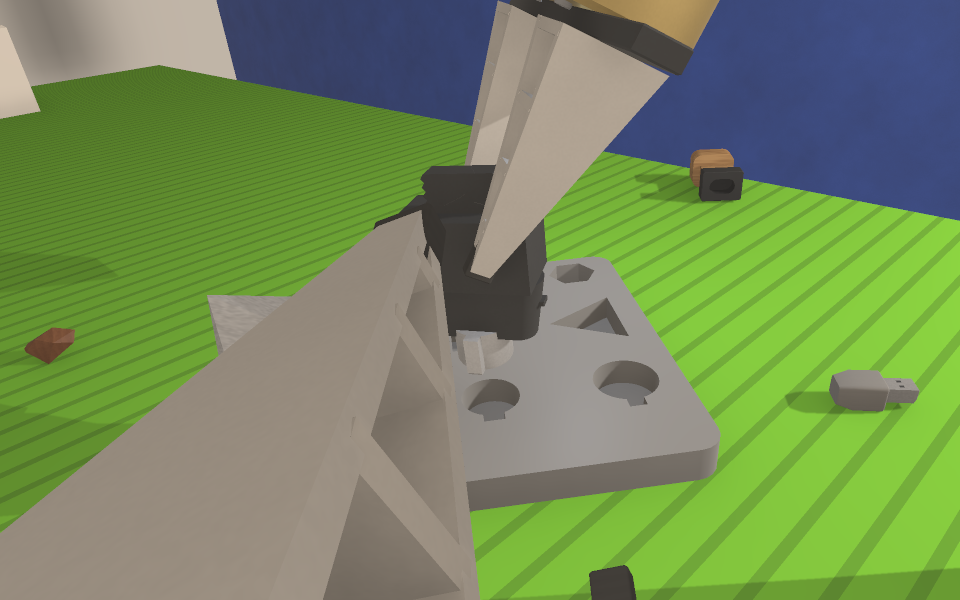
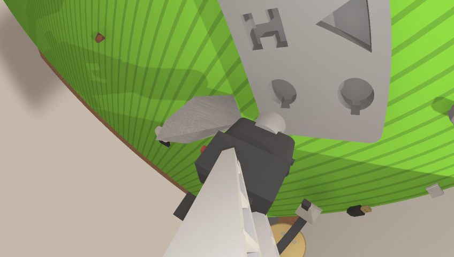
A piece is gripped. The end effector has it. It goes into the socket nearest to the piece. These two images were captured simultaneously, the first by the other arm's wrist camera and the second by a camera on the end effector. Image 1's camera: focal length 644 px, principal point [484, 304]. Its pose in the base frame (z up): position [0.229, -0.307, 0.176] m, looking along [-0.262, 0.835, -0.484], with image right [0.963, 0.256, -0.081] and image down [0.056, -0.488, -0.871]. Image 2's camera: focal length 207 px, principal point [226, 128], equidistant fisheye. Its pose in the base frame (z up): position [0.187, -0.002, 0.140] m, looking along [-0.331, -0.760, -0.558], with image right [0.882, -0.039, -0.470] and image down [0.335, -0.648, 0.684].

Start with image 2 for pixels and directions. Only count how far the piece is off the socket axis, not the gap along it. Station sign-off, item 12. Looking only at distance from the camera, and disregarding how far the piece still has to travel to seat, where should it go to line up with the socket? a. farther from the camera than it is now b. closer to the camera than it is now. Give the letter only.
b

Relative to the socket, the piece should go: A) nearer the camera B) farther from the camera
A

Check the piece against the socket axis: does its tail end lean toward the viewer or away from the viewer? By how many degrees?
1 degree away

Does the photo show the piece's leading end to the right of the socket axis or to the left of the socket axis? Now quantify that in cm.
0.4 cm right

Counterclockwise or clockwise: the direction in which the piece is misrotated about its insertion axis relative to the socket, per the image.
clockwise

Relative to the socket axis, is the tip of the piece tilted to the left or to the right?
right
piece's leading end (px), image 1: [486, 354]
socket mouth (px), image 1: [490, 396]
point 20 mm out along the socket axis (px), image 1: [486, 355]
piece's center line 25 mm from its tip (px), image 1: [478, 297]
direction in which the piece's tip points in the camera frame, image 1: [0.11, 0.87, 0.48]
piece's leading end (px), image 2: [272, 121]
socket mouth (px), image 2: [281, 92]
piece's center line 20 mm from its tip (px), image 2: [261, 141]
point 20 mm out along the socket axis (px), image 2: [273, 108]
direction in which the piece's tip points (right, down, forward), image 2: [0.50, -0.68, 0.54]
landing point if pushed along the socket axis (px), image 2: [282, 100]
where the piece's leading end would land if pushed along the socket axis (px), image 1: [491, 407]
